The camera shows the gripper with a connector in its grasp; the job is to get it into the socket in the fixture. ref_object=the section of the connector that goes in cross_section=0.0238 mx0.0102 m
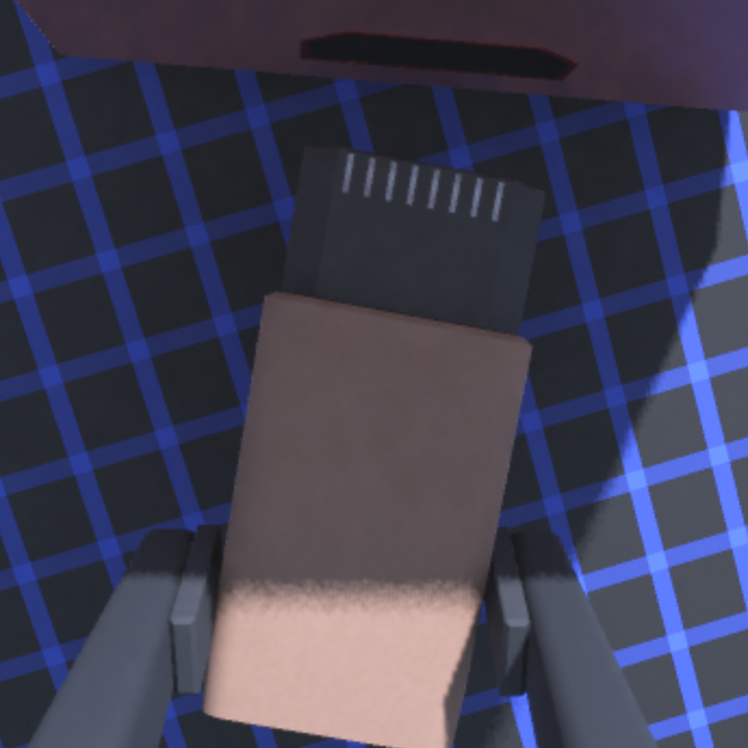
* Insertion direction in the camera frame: [0.06, -0.98, -0.17]
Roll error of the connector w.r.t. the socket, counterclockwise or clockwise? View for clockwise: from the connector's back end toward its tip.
Counterclockwise
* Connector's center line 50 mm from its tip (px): x=338, y=662
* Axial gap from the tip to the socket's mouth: 9.8 mm
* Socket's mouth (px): x=439, y=55
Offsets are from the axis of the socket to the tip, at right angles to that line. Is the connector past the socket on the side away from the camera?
Yes
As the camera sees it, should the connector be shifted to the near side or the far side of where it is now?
the near side
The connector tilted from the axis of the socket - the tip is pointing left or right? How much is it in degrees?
Right, 7 degrees
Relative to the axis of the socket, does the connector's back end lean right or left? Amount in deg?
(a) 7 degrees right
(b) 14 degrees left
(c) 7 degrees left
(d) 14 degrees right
c
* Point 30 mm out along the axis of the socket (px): x=418, y=380
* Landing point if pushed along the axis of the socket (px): x=432, y=64
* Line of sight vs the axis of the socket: 77 degrees
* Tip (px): x=425, y=170
